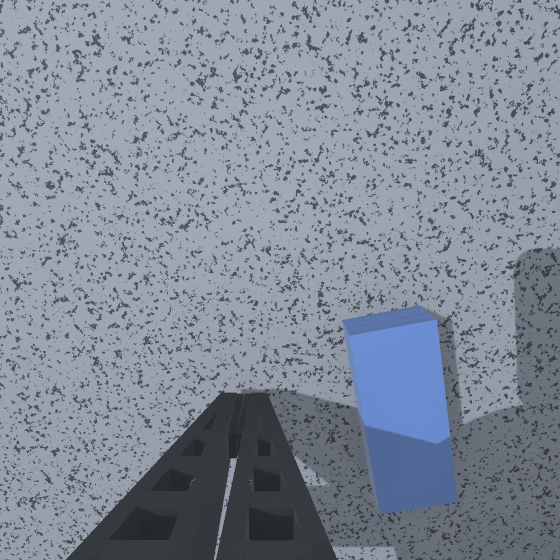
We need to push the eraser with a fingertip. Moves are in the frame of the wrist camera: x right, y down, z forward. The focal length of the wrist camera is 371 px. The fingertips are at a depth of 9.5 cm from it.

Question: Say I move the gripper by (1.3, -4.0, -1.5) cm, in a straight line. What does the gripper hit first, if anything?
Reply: Nothing

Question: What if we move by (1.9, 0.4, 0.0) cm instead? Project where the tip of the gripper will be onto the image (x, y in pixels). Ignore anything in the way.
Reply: (318, 419)
